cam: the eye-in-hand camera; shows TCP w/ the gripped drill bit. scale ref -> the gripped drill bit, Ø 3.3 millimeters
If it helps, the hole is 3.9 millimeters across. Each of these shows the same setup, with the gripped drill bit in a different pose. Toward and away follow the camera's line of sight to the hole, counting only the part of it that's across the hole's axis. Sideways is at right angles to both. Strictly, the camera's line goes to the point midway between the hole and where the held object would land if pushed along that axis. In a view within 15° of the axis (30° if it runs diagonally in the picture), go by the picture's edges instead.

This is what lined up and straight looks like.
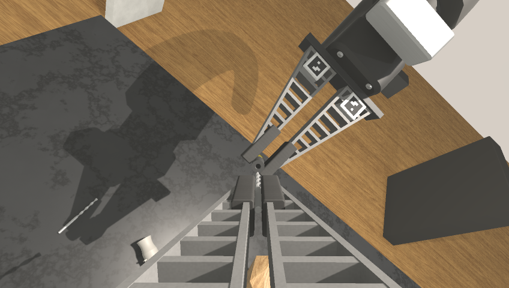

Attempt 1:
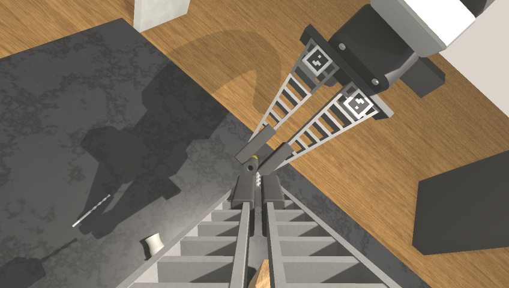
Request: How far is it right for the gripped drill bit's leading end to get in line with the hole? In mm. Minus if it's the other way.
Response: -6.8

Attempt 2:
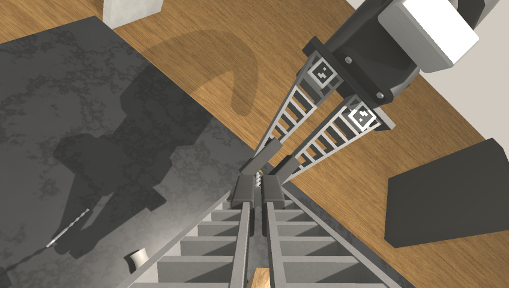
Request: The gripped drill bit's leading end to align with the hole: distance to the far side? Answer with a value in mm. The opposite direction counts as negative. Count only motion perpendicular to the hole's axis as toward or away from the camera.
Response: +7.8
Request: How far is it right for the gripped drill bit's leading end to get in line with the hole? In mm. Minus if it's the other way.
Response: -0.2

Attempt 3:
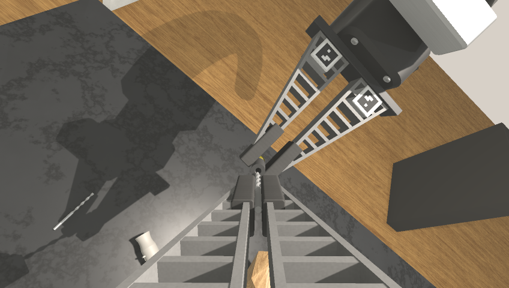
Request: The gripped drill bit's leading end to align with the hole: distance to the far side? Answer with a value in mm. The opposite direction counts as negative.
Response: -1.9

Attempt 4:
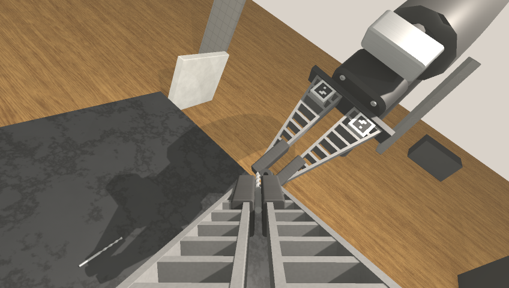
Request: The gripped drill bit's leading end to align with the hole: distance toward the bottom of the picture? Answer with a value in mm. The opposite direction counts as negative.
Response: -1.4
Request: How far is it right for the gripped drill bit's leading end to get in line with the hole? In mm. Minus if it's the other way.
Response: +1.6

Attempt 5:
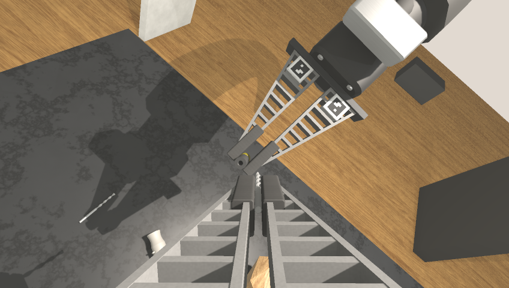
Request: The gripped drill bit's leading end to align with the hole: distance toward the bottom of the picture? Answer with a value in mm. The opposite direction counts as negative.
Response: -0.7
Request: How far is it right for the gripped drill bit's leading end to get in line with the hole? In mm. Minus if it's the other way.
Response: -18.4

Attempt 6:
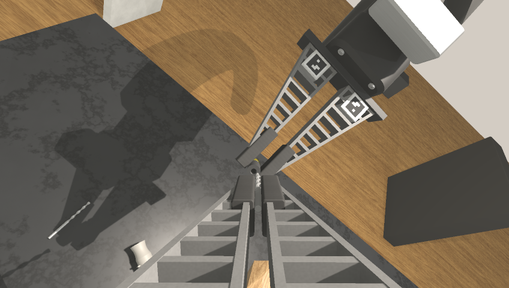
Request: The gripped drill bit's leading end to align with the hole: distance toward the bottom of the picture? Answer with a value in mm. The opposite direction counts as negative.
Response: +0.2
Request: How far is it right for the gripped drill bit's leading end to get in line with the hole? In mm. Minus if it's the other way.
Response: -3.2

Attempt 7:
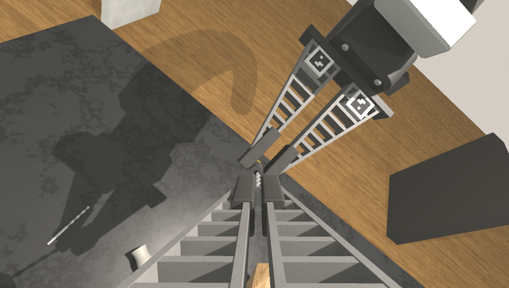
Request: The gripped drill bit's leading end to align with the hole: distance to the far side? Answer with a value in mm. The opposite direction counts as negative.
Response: +0.3
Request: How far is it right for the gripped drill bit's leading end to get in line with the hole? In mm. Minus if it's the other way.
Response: -1.2
